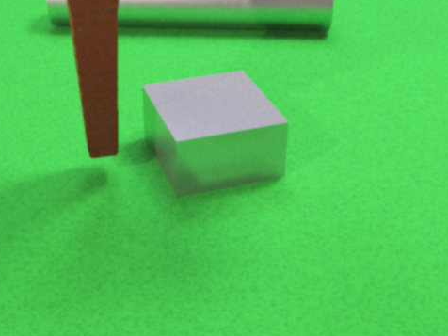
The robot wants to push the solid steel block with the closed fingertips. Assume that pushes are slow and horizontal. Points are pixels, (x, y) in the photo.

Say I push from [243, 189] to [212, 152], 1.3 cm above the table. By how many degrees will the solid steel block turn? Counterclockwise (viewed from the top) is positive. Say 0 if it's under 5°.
-7
